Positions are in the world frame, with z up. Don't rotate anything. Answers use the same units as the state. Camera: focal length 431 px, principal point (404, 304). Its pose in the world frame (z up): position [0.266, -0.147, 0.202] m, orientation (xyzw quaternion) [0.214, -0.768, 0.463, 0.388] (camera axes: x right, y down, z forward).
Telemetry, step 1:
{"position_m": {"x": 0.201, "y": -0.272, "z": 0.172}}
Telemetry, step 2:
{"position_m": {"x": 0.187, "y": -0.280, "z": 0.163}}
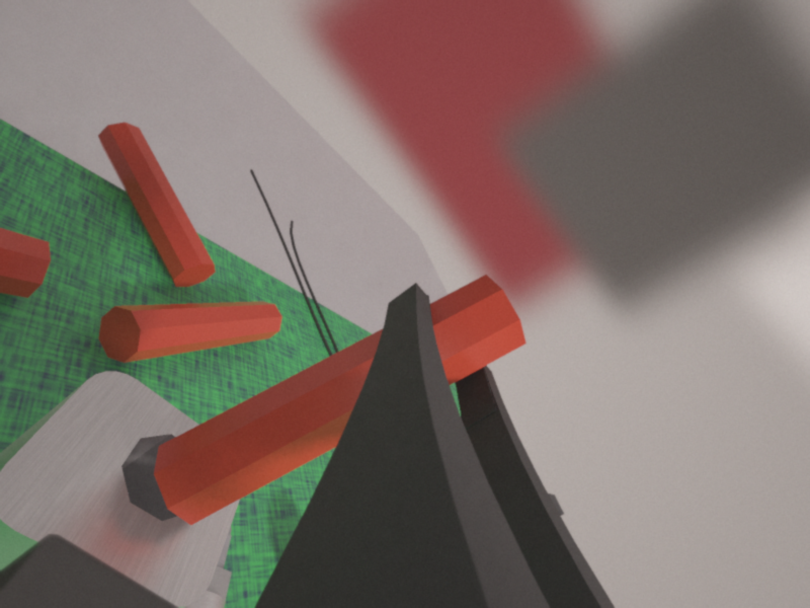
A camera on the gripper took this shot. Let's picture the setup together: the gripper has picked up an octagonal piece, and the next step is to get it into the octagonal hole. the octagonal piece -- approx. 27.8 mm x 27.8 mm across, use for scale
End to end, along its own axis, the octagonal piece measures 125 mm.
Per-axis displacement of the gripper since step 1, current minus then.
{"x": -0.014, "y": -0.008, "z": -0.009}
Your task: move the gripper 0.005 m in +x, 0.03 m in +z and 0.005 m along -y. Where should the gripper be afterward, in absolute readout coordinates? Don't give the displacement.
{"x": 0.192, "y": -0.285, "z": 0.193}
